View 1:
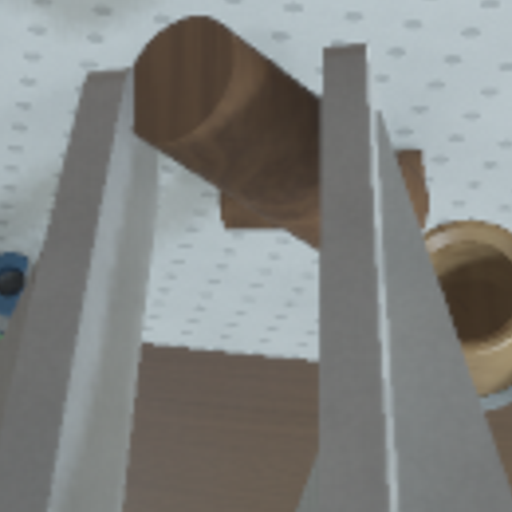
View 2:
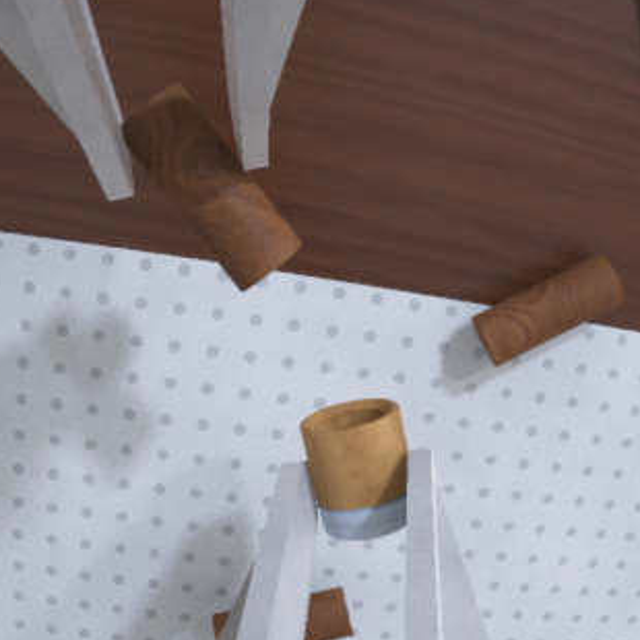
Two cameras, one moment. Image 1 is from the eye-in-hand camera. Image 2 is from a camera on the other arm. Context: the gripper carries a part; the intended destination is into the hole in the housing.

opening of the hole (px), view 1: (466, 285)
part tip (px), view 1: (376, 215)
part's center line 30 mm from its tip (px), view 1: (226, 112)
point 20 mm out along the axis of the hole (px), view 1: (457, 222)
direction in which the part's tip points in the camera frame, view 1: [0.49, 0.51, 0.70]
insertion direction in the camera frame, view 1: [0.05, 0.61, 0.79]
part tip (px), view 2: (271, 267)
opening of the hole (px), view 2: (349, 414)
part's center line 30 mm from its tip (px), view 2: (175, 143)
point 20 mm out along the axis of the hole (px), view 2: (329, 319)
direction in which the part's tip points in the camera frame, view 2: [0.56, 0.75, 0.36]
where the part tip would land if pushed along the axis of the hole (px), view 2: (306, 431)
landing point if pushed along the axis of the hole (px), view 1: (401, 321)
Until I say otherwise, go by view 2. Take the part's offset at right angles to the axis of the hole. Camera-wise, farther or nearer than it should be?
Nearer
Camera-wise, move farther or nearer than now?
Farther
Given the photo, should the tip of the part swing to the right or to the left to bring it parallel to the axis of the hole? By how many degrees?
left, 27 deg
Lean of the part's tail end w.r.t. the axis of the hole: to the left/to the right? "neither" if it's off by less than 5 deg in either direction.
left
